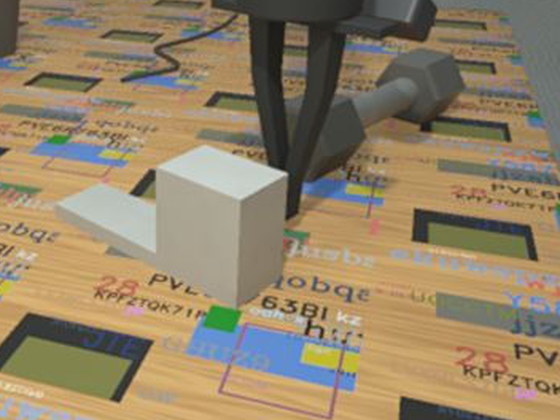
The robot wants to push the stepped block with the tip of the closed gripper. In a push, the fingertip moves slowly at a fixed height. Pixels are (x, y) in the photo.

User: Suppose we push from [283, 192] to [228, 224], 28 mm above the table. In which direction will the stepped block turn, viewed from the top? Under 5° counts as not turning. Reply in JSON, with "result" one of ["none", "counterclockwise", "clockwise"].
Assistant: {"result": "clockwise"}
